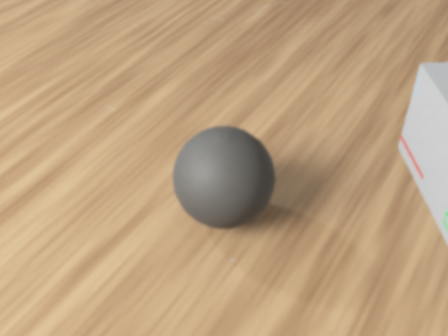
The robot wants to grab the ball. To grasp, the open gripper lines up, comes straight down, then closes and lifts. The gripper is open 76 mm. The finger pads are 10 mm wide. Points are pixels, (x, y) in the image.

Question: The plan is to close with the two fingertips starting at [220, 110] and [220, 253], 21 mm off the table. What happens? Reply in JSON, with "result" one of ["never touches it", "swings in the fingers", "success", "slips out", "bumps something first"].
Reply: {"result": "success"}
